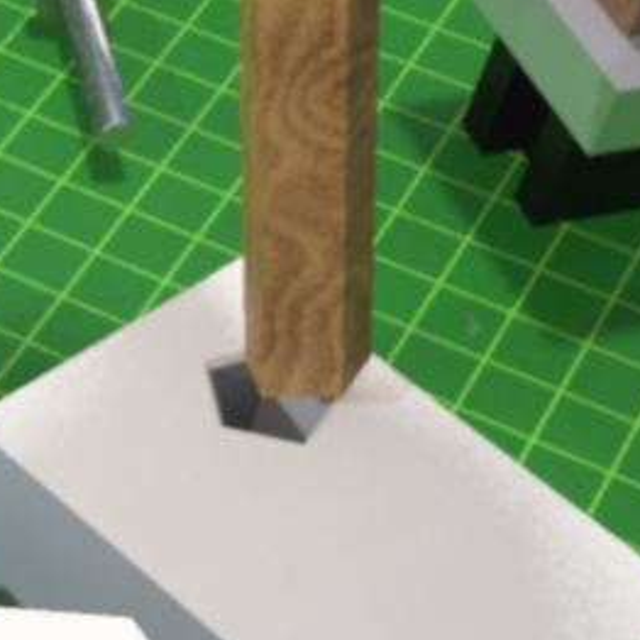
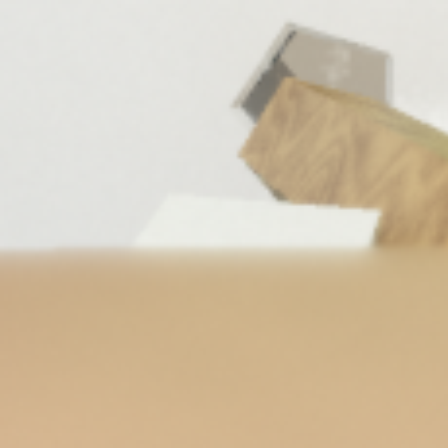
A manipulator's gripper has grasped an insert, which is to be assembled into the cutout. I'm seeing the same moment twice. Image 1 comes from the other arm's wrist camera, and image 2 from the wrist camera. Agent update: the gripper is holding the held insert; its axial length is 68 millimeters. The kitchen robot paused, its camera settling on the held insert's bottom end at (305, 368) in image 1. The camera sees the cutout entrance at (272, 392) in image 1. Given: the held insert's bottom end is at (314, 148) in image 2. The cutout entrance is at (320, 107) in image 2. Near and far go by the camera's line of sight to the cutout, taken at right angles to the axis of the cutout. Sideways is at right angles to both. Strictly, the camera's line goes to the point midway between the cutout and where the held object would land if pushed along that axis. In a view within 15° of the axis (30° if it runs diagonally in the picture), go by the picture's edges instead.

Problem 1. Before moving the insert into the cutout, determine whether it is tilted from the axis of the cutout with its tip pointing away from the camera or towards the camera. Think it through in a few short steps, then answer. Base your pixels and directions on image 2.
Tip at (314, 148)
30 mm back along its center line: (385, 196)
If it were straight, that would be at (259, 246)
The difference has a component of 99.9 px towards the camera
At about 12.95 px/mm, that's 99.9 / 12.95 = 7.7 mm
Its rear end leans asin(7.7 / 30) = 15° that way, so its tip points away from the camera
Answer: away

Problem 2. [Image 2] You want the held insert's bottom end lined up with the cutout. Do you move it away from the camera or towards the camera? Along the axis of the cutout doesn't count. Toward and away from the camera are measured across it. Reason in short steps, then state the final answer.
Image 2: tip at (314, 148), cutout at (320, 107)
Image 1: tip at (305, 368), cutout at (272, 392)
Let g be the gap along the axis, d the offset away from image 2's camera, and s the offset to the right in image 2
s ≈ 1.4 mm
In image 2 it looks 3.3 mm out along the axis: 0.26 g + 0.97 d - 0.01 s = 3.3
In image 1 it looks 3.4 mm out along the axis: 0.73 g + 0.13 d + 0.67 s = 3.4
Solving: g = 2.9 mm, d = 2.6 mm
Answer: towards

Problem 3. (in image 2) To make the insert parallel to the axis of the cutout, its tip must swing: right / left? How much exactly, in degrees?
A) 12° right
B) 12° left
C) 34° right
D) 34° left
A
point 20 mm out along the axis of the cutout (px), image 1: (324, 251)
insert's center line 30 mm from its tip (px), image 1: (307, 105)
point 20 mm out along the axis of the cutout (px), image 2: (286, 163)
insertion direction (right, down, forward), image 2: [0.04, -0.35, 0.93]
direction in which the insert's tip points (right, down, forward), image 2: [-0.26, -0.23, 0.94]
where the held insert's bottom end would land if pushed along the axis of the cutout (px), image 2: (319, 140)
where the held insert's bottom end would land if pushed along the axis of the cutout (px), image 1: (298, 387)

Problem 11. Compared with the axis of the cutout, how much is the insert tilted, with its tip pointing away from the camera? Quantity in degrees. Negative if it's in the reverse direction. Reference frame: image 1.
-9

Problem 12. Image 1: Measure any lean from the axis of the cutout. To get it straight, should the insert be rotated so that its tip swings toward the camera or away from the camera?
Away from the camera

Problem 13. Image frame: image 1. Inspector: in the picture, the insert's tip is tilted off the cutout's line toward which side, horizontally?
Right
